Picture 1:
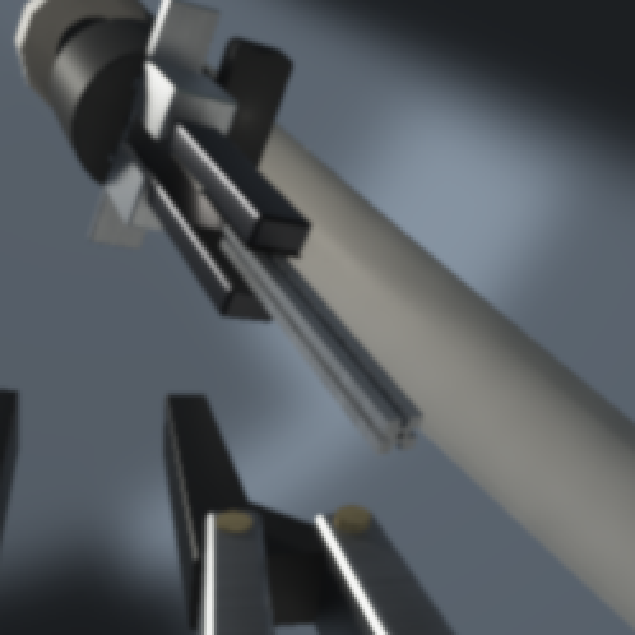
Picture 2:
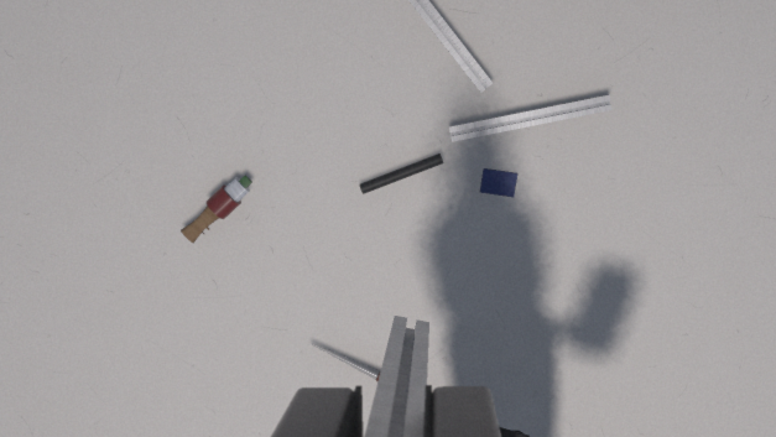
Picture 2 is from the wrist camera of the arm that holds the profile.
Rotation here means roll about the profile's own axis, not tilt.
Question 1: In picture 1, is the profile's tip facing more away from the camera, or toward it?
Toward
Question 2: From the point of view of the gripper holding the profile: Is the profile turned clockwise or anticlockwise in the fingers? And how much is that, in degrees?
Clockwise, 12 deg
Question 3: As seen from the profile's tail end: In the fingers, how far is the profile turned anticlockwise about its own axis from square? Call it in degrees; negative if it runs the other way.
-12
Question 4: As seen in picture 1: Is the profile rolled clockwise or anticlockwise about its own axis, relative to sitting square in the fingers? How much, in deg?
Anticlockwise, 12 deg
